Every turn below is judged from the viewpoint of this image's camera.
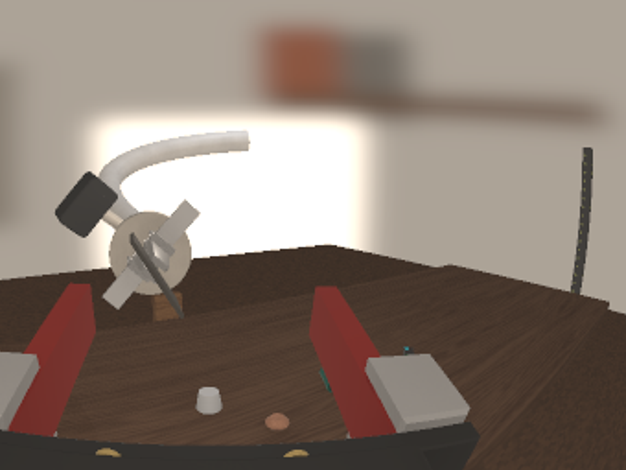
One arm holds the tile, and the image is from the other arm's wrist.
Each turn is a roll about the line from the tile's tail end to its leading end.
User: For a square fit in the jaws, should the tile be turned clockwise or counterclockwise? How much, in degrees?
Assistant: counterclockwise, 17 degrees
